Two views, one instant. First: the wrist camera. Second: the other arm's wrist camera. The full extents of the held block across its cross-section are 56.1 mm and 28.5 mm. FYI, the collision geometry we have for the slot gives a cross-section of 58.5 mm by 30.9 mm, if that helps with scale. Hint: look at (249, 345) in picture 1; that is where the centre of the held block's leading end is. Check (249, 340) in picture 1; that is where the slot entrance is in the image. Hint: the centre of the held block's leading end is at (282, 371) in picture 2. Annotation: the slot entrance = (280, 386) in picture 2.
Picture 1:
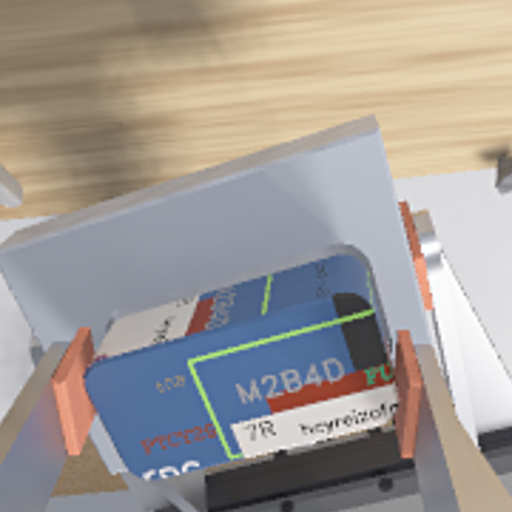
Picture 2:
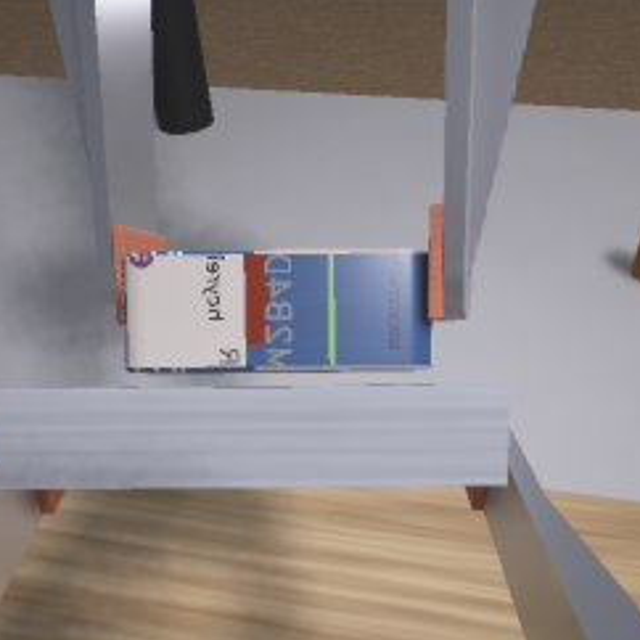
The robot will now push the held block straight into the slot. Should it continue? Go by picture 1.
Yes. It's lined up and straight, so push it straight in.
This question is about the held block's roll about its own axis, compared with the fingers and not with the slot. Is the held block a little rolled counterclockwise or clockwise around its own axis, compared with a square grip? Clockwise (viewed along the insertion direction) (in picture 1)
counterclockwise
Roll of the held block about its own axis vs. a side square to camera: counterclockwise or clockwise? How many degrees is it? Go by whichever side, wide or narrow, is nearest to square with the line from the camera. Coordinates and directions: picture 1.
counterclockwise, 29°
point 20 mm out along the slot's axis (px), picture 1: (240, 387)
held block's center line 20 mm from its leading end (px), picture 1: (240, 393)
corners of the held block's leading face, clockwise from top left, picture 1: (106, 324), (358, 250), (391, 366), (156, 427)
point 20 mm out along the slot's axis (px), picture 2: (279, 283)
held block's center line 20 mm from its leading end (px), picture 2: (280, 268)
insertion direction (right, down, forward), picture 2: [0.01, 1.00, 0.08]
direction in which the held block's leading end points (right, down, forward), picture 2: [0.01, 1.00, 0.08]
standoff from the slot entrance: 0.0029 m
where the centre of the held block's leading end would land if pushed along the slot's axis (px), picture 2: (282, 386)
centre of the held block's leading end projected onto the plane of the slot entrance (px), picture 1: (250, 339)
